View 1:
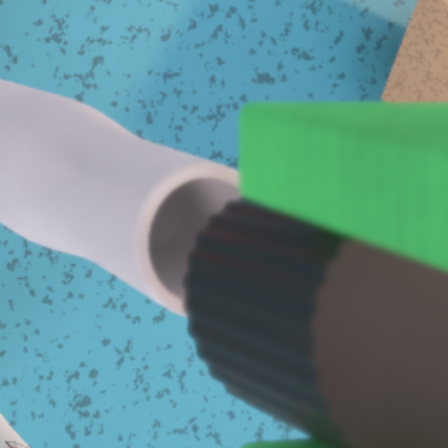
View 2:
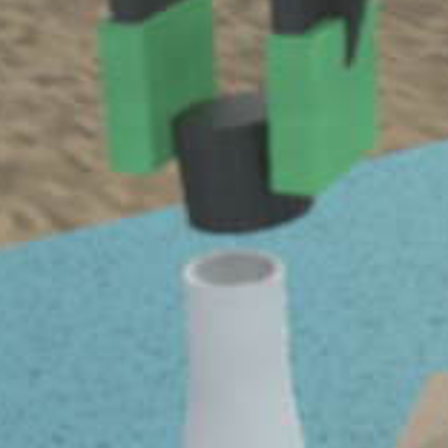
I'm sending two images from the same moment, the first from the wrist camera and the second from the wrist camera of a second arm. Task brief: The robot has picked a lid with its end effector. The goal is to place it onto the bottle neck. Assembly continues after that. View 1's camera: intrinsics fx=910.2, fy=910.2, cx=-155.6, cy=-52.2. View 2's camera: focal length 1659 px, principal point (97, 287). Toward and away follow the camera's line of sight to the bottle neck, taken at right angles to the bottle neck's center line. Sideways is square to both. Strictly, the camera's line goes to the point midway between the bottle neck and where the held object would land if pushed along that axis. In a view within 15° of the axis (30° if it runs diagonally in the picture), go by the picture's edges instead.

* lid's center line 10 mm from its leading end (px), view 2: (241, 156)
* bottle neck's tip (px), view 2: (233, 268)
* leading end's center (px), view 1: (279, 297)
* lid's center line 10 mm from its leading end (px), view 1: (352, 320)
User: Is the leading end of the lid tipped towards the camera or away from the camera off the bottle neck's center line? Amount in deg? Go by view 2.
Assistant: 3 deg towards
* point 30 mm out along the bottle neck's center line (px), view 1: (428, 345)
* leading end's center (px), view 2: (250, 212)
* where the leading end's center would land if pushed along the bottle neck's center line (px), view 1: (219, 267)
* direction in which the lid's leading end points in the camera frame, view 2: [0.19, 0.92, 0.34]
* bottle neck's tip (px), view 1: (205, 241)
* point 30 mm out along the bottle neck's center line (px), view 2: (224, 100)
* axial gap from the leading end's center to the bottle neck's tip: 10 mm
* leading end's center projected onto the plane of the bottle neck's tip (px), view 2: (253, 267)
